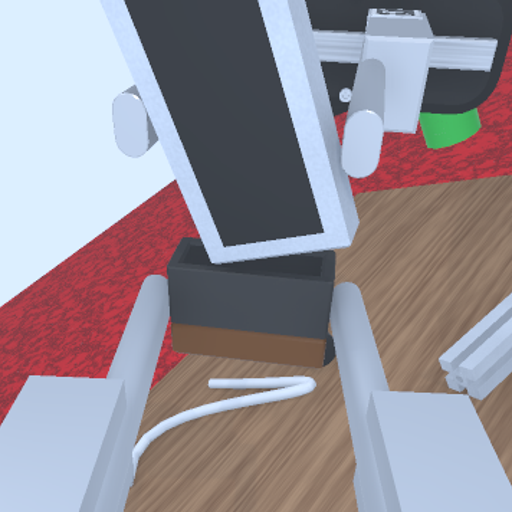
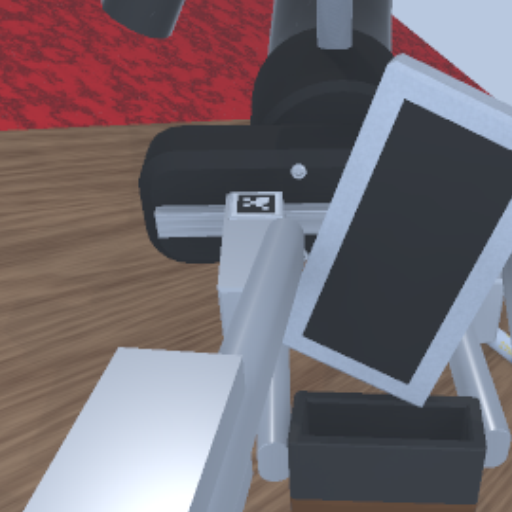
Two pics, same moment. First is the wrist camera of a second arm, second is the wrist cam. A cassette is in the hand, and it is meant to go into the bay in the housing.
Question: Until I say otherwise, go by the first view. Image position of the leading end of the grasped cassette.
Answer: (284, 247)
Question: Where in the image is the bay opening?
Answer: (253, 258)
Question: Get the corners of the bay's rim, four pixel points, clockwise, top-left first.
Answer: (191, 242), (323, 254), (321, 275), (181, 261)
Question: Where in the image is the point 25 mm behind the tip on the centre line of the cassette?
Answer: (251, 149)
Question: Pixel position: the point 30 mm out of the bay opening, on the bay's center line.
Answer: (257, 144)
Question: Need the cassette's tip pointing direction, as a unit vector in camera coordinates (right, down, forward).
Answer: [0.33, 0.77, 0.54]
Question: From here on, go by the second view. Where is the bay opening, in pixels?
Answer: (387, 418)
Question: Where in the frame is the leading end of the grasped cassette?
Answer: (351, 365)
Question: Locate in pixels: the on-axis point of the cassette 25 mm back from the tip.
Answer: (395, 277)
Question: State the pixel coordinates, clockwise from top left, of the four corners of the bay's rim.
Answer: (308, 399), (466, 405), (470, 438), (304, 432)
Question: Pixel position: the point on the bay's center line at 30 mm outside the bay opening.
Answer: (394, 308)
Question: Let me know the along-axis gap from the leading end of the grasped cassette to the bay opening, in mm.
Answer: 8.4
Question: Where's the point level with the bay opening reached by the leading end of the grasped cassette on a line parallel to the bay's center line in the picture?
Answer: (351, 393)
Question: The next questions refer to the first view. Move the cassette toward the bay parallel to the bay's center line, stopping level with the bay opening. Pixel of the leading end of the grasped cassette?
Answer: (282, 277)
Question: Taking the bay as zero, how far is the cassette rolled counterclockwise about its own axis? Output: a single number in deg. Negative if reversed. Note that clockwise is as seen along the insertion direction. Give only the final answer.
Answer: -11
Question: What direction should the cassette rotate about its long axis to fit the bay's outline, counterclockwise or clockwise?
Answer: Counterclockwise
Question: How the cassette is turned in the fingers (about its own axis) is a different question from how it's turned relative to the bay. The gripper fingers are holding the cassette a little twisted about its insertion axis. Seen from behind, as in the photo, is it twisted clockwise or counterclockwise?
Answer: Clockwise
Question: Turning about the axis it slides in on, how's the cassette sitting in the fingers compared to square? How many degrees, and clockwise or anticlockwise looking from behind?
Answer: 8 degrees clockwise
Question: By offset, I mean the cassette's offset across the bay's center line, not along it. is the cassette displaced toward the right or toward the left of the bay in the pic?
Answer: toward the right
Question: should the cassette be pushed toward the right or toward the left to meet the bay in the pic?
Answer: toward the left
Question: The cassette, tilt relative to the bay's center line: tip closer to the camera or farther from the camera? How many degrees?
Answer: 0°
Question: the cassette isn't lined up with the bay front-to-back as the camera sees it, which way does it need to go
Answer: back, away from the camera
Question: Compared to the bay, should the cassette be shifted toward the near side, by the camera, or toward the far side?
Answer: Toward the far side, 9.1 mm.
